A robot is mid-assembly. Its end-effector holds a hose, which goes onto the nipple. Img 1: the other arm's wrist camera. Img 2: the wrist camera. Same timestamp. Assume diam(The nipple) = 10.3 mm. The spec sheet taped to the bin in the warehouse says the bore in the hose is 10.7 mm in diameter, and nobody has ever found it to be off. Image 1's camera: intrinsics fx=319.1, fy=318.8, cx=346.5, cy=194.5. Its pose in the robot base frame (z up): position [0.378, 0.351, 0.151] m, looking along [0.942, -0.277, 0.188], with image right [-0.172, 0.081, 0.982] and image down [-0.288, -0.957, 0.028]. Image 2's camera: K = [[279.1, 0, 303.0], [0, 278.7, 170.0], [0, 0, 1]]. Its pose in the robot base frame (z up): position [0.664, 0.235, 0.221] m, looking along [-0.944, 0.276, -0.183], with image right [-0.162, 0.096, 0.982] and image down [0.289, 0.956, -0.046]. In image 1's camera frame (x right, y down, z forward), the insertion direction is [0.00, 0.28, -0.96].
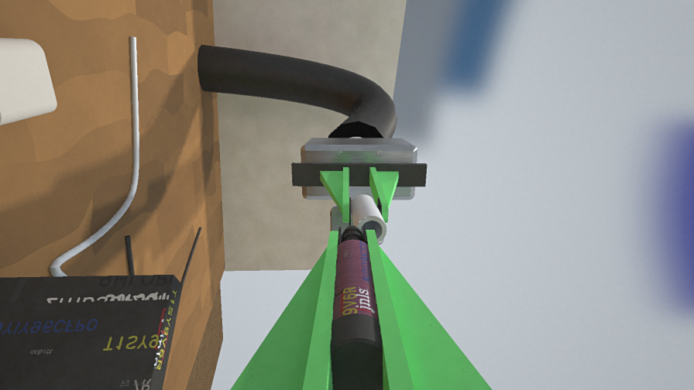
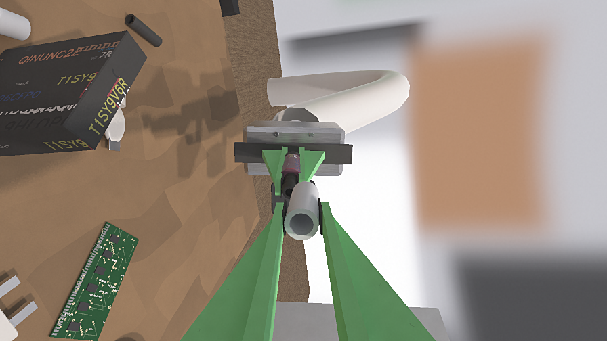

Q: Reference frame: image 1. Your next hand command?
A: Swing the hose's rear end 4 degrees right, pivoting on its leading end. Move the hose 9.2 mm left and 2.8 mm closer to the camera. Then guide it straight on.
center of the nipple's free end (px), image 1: [352, 233]
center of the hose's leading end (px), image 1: [371, 230]
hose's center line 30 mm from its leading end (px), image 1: [364, 210]
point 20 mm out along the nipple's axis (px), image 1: [351, 218]
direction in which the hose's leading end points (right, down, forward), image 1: [0.07, 0.28, -0.96]
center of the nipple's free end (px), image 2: [289, 192]
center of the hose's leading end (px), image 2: [305, 194]
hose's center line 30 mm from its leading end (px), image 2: [302, 216]
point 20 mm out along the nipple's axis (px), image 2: [288, 205]
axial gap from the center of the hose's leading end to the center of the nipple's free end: 7.5 mm
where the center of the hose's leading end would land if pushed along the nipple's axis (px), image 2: [305, 189]
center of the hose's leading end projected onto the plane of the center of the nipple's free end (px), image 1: [372, 237]
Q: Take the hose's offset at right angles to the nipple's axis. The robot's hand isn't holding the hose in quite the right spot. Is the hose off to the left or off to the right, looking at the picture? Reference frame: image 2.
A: It's off to the right.
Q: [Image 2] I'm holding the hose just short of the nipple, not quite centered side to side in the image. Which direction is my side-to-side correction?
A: Leftward.
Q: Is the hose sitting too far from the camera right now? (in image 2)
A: No
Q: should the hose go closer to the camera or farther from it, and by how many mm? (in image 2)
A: farther from the camera, 2.2 mm
